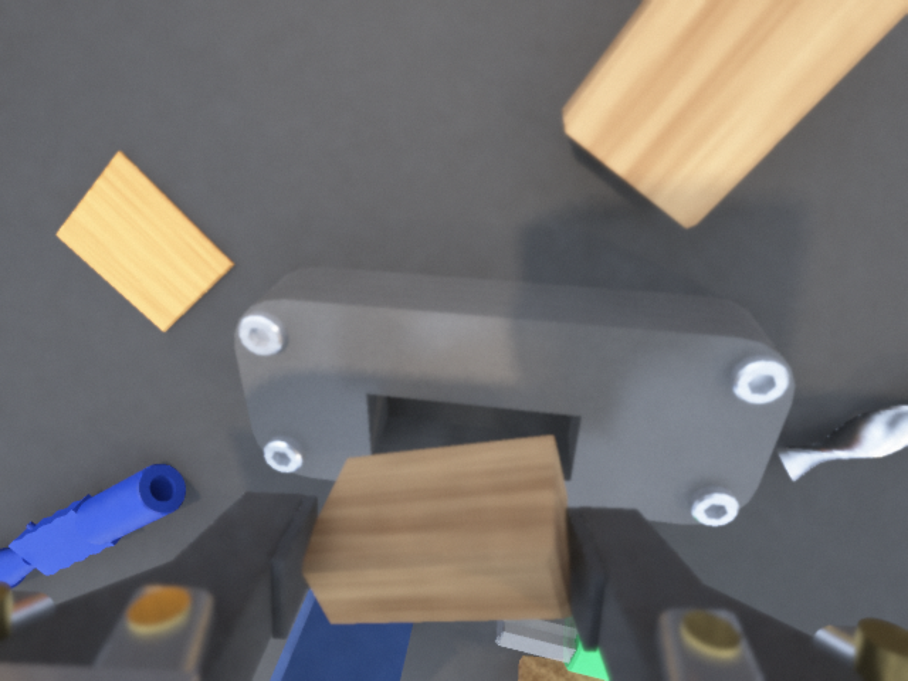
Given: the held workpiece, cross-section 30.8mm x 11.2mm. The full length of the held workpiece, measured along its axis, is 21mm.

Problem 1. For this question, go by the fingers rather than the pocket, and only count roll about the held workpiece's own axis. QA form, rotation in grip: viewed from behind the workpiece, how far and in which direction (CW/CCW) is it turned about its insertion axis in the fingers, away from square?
18° CCW

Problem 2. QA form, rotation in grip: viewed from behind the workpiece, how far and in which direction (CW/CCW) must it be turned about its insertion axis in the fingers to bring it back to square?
18° CW

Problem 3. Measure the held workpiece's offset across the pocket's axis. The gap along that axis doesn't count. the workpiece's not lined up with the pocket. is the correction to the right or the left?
to the right

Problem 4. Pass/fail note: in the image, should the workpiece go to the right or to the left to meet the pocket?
To the right

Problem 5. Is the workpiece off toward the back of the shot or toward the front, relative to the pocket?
Toward the back

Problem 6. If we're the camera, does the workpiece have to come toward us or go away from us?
toward us

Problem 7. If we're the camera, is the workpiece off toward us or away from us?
away from us

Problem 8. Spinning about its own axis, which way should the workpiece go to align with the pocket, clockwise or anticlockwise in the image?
It should go clockwise.

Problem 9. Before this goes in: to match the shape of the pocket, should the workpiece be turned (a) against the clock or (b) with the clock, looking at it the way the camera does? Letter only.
b

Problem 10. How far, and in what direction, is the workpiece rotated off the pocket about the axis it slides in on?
16 degrees counterclockwise
